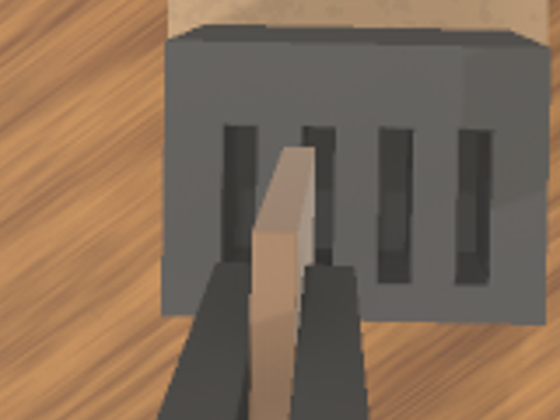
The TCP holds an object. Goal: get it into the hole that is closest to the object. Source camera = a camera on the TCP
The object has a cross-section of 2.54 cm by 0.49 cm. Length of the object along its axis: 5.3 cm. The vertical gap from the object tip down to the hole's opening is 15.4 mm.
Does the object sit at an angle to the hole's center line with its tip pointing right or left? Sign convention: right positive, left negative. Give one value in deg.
0
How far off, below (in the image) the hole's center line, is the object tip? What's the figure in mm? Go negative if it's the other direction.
0.4
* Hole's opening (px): (317, 204)
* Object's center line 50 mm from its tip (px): (274, 341)
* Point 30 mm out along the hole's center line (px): (310, 251)
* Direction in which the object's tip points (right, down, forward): [0.01, -0.02, 1.00]
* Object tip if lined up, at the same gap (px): (314, 226)
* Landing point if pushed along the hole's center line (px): (302, 206)
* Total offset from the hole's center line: 2.5 mm
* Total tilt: 0 degrees
